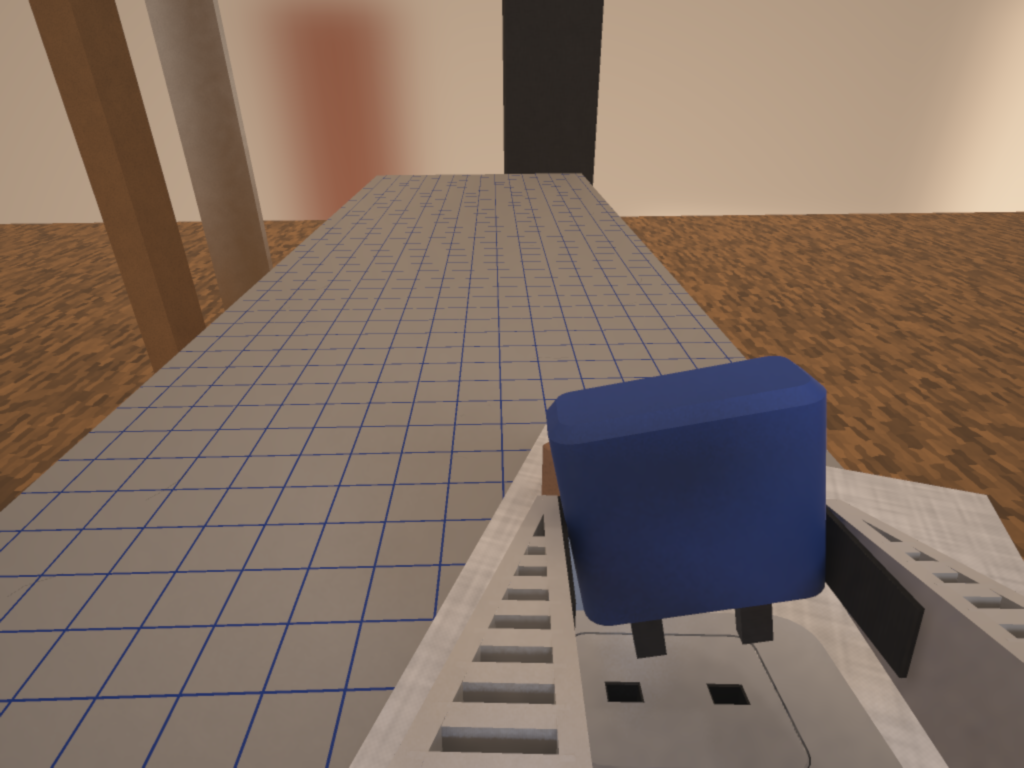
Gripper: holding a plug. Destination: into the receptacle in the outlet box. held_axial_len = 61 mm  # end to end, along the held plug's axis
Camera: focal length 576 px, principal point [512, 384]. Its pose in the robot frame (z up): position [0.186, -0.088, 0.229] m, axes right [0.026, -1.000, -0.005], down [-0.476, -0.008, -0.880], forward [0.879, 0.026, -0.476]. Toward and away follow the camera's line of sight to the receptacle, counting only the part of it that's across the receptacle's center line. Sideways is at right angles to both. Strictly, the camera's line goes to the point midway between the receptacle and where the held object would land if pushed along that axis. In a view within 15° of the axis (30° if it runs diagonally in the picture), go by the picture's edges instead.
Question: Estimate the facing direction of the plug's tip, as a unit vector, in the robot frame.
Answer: [-0.09, -0.20, -0.98]
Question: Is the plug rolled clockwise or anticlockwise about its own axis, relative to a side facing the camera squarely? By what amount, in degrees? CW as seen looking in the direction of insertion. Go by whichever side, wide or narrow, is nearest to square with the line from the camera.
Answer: Anticlockwise, 11.1°
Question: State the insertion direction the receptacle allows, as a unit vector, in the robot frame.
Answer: [-0.18, 0.00, -0.98]
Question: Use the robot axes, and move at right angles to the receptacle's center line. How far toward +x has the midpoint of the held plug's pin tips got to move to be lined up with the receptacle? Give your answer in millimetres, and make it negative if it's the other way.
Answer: -3.4
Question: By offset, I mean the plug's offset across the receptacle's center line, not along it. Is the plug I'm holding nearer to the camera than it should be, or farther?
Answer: It's farther than it should be.
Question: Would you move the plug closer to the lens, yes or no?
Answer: Yes
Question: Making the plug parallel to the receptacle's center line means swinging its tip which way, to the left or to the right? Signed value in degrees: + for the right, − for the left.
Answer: -9.1
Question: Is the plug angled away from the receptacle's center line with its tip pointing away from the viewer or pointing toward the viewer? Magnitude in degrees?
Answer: Away, 8.9°
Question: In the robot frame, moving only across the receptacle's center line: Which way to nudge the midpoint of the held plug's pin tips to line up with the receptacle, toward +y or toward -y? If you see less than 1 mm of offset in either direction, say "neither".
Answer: +y
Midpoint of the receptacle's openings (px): [676, 692]
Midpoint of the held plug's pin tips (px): [702, 643]
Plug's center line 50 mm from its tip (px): [680, 441]
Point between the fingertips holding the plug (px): [684, 525]
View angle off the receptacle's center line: 45.6°
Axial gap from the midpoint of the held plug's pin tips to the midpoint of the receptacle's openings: 9.8 mm
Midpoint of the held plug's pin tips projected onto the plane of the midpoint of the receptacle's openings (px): [697, 680]
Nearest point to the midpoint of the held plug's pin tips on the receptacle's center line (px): [680, 655]
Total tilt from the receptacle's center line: 12.7°
